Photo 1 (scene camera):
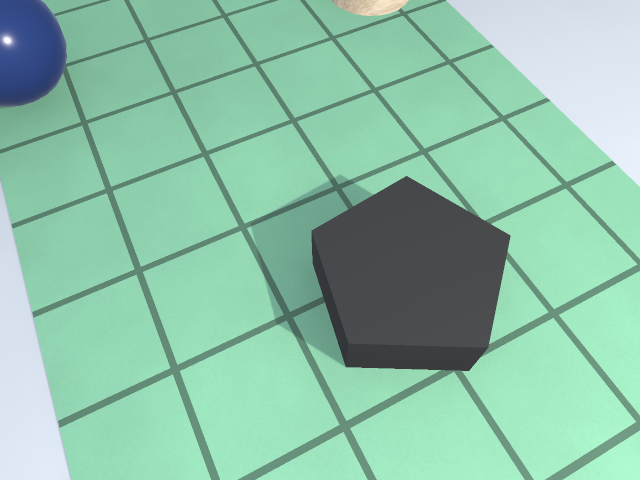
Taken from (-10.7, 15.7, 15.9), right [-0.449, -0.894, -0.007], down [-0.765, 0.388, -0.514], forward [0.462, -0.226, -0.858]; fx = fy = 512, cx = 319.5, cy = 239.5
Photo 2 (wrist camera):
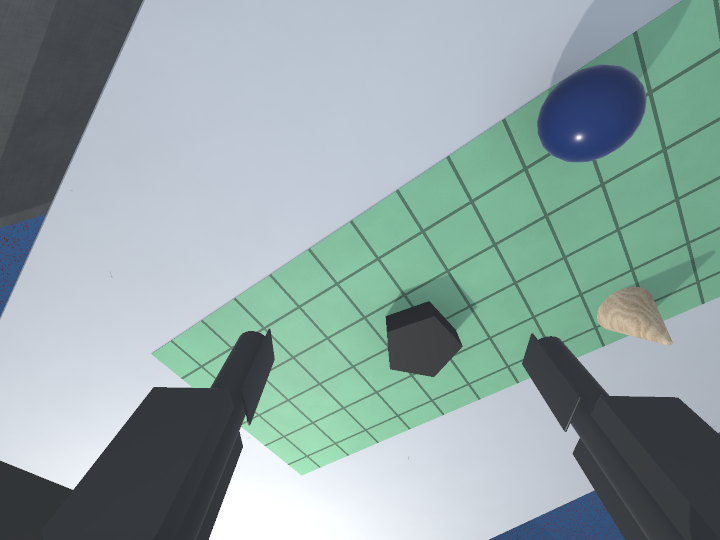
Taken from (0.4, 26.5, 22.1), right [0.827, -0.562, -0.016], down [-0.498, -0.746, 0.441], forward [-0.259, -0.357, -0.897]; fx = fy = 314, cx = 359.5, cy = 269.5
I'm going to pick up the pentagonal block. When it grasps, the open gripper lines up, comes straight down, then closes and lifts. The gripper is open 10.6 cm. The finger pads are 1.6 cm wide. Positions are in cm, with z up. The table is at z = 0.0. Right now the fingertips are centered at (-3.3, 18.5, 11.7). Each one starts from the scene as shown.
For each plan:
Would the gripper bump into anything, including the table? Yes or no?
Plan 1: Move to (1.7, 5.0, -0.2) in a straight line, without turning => Yes
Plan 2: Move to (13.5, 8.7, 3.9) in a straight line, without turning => No
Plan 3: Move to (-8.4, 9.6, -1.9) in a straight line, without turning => Yes
